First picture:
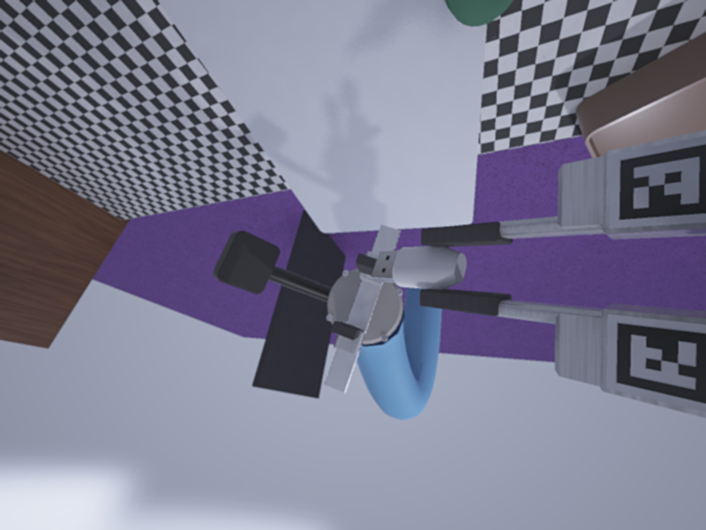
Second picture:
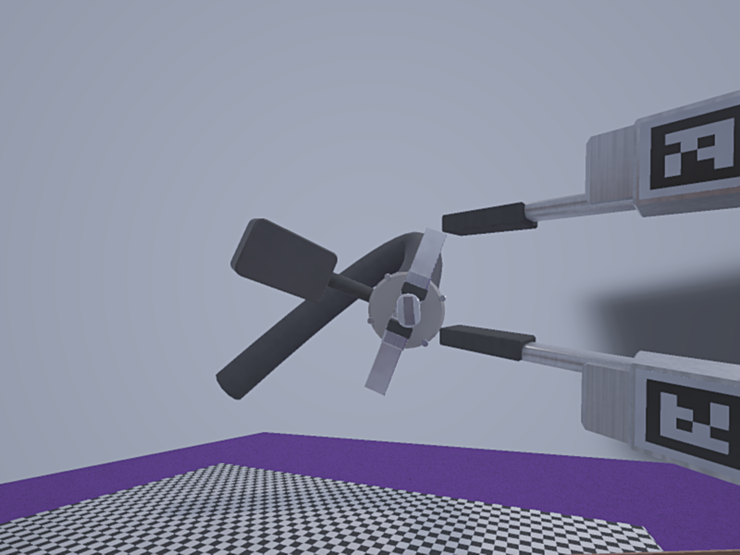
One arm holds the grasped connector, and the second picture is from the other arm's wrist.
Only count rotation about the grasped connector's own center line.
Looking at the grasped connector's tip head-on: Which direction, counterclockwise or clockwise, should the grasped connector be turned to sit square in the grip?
clockwise
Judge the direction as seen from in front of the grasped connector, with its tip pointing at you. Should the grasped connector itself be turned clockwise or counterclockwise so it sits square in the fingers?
clockwise
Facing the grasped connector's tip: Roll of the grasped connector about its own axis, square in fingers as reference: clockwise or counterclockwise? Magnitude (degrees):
counterclockwise, 25°
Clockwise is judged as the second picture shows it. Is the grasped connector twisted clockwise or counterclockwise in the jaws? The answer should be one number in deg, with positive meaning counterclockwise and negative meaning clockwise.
+25
